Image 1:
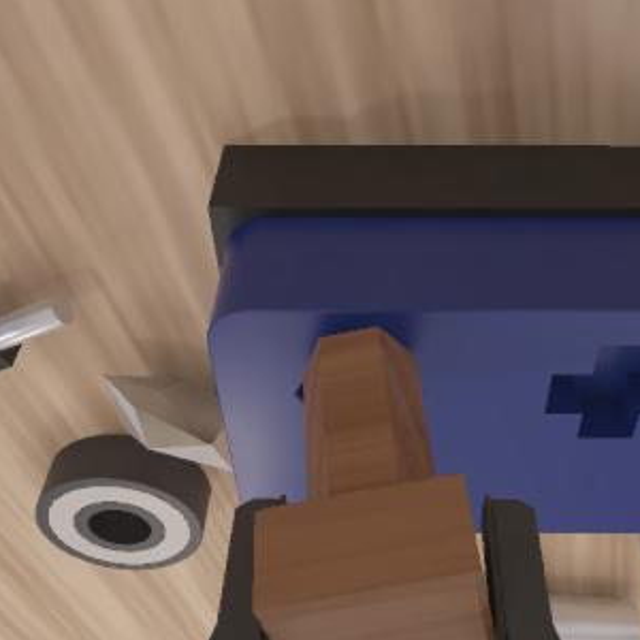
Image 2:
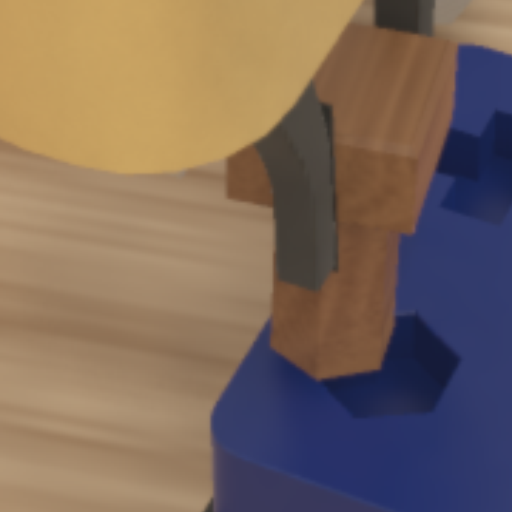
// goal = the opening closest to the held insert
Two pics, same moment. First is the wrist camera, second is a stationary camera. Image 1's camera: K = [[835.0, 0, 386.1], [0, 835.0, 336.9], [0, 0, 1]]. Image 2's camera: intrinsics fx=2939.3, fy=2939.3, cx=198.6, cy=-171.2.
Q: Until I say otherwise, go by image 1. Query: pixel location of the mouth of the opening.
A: [359, 394]
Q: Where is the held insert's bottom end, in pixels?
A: [358, 363]
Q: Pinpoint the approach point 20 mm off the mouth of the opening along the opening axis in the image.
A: [355, 497]
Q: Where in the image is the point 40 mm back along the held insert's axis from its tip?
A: [383, 602]
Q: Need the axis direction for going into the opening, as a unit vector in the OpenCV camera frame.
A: [0.00, -0.70, 0.72]
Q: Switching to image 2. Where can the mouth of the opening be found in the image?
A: [385, 363]
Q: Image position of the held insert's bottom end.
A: [332, 339]
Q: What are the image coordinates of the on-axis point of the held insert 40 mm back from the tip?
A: [343, 112]
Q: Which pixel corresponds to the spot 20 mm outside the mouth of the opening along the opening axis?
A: [386, 262]
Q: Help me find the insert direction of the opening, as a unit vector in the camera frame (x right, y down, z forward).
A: [0.03, 0.78, 0.62]
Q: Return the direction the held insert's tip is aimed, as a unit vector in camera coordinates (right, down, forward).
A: [-0.01, 0.84, 0.55]
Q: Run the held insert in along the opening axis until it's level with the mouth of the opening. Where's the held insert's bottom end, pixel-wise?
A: [332, 344]
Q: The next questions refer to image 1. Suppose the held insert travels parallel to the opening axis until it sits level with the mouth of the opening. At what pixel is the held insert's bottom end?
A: [358, 359]
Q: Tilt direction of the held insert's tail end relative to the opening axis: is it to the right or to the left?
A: right
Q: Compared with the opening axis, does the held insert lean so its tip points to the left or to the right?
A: left
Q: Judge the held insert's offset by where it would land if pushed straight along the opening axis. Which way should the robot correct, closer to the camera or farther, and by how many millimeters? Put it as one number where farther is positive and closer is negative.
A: +8.0 mm
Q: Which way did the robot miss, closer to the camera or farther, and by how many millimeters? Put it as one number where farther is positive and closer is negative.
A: -8.0 mm
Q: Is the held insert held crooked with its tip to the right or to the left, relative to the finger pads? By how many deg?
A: left, 5.6 degrees
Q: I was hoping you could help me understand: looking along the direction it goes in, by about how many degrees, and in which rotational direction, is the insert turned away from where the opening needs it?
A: 10.2° counterclockwise
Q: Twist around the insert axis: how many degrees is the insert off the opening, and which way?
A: 10.2°, counterclockwise
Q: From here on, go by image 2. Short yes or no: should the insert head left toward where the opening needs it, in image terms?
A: No
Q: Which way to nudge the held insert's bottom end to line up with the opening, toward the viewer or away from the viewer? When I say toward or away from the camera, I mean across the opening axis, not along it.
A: toward
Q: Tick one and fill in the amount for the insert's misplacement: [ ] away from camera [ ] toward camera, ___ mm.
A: Away from camera, 3.3 mm
